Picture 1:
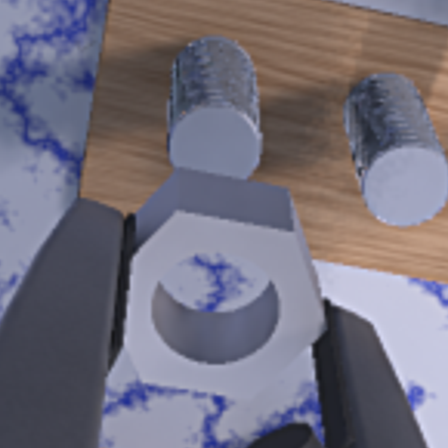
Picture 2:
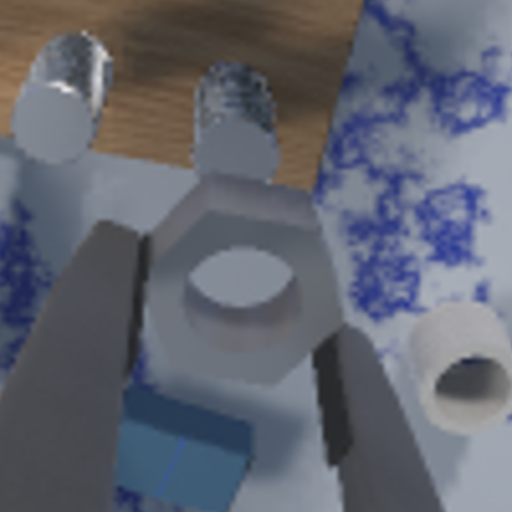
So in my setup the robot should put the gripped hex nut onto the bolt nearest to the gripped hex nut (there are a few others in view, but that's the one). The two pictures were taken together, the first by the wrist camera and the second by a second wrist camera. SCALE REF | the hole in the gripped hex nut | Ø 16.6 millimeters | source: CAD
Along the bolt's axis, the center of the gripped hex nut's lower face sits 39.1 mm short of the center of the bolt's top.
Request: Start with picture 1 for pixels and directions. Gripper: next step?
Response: It's lined up and straight, so push it straight on.
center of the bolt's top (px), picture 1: x=214, y=148
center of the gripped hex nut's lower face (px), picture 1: x=215, y=260
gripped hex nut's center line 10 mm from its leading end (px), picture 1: x=215, y=296
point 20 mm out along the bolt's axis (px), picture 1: x=214, y=201
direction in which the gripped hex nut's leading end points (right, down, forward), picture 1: [-0.07, -0.53, 0.85]
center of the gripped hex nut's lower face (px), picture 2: x=240, y=257
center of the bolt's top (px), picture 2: x=236, y=158
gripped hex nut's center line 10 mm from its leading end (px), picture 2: x=242, y=289
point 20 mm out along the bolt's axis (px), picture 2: x=238, y=204
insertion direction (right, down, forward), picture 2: [-0.07, -0.52, 0.85]
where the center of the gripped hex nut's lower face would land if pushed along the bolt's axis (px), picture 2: x=235, y=159
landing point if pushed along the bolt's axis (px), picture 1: x=214, y=148
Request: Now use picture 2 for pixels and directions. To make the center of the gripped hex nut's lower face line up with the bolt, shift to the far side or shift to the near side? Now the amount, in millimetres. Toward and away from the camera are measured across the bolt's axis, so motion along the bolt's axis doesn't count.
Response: 0 mm
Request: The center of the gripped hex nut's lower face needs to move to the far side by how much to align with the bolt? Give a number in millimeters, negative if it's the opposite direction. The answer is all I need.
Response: 0
